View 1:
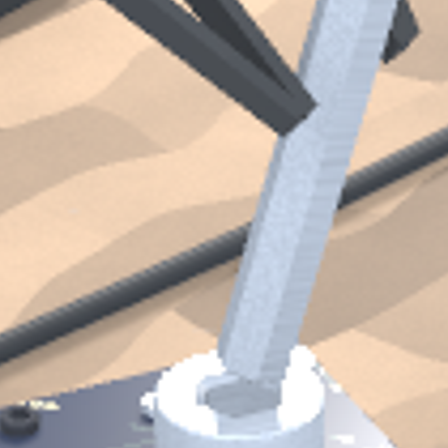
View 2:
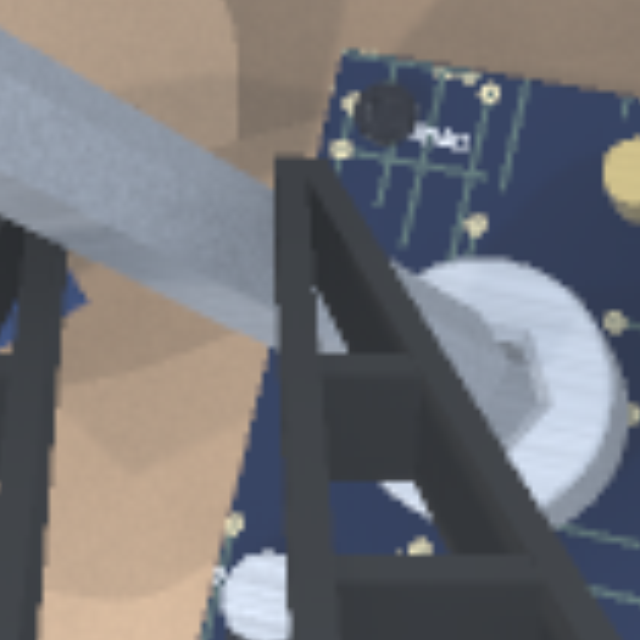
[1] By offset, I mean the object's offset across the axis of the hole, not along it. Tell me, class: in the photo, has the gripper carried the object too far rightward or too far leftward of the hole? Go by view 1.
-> It has carried it too far rightward.
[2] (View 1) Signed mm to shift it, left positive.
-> 1.3 mm
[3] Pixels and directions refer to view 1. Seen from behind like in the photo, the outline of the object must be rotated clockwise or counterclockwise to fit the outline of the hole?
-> clockwise
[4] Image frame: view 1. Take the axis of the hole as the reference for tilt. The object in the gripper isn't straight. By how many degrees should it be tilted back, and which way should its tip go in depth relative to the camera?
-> 6°, tip away from the camera
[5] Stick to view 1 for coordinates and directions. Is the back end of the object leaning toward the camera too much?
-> No
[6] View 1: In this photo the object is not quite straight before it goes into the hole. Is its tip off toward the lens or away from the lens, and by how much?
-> Toward the lens, 6°
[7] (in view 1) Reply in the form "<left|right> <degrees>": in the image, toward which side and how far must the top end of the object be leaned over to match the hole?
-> left 16
